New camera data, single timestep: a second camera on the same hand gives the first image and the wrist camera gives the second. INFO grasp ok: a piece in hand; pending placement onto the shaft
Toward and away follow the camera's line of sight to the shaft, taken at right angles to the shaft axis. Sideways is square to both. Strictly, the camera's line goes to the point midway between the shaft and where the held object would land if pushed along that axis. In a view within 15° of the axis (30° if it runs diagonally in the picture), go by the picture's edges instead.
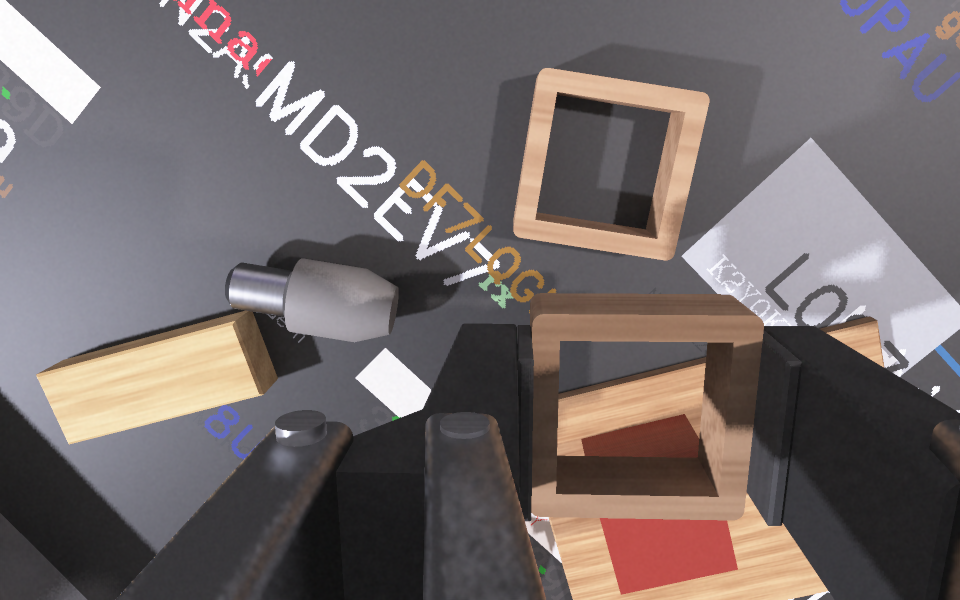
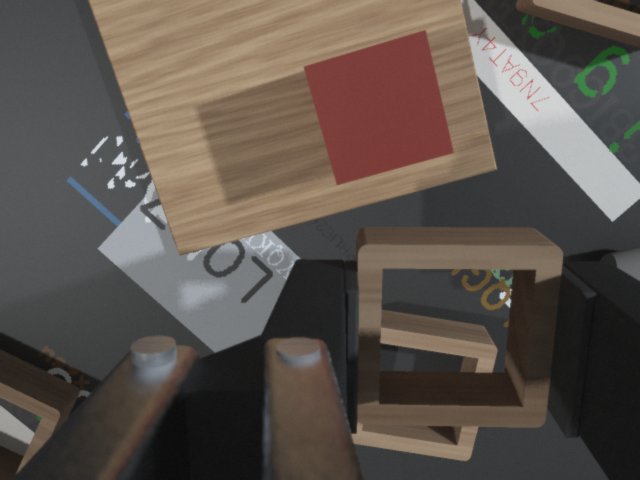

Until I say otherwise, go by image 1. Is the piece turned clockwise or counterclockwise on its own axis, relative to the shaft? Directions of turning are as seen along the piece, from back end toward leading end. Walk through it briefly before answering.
Across its leading end, its midline runs from (528, 387) to (728, 390)
Matched to the shaft, that would run from (532, 412) to (726, 364)
So it's rolled about 16° clockwise
So: Clockwise
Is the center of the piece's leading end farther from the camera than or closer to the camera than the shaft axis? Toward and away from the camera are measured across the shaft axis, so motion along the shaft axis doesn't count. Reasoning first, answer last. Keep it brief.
Leading end at (627, 388), shaft at (666, 531)
Gap along the axis ≈ 13.9 mm
Pushed straight on, it lands at (615, 359)
Its miss has a component of 179.5 px closer to the camera
Scale that way ≈ 4.81 px/mm
Offset = 179.5 / 4.81 = 37.3 mm
So: Closer
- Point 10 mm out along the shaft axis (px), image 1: (678, 564)
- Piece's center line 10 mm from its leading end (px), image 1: (639, 414)
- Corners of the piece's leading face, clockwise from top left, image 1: (530, 292), (737, 293), (719, 479), (527, 476)
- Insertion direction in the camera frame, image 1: [0.04, -0.26, 0.97]
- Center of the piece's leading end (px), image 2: (442, 311)
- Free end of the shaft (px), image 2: (379, 110)
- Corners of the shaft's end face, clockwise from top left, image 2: (303, 66), (425, 29), (454, 153), (336, 185)
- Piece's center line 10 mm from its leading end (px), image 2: (452, 334)
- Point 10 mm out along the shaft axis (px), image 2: (383, 113)
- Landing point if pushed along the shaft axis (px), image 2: (431, 286)
